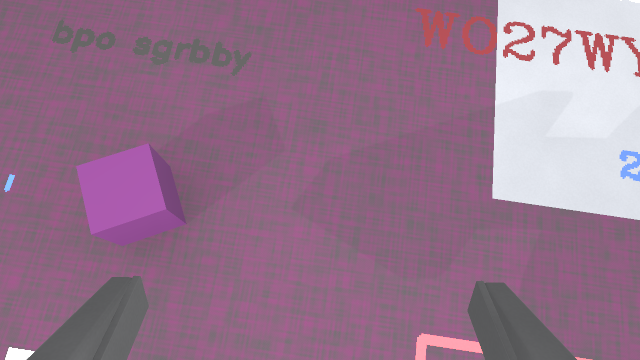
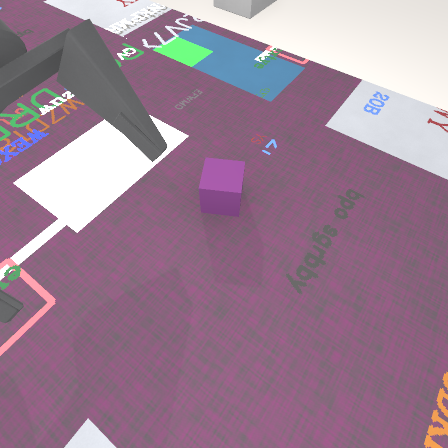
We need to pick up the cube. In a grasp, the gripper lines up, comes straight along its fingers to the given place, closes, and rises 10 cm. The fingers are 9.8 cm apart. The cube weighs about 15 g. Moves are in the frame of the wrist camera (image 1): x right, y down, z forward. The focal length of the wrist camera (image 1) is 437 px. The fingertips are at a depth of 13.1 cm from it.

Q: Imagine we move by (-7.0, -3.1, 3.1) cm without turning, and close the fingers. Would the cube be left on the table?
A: No

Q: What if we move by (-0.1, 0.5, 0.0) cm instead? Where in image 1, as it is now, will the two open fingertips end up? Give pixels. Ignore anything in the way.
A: (141, 306) and (467, 311)

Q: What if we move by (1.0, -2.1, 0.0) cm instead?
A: (177, 221) and (503, 226)
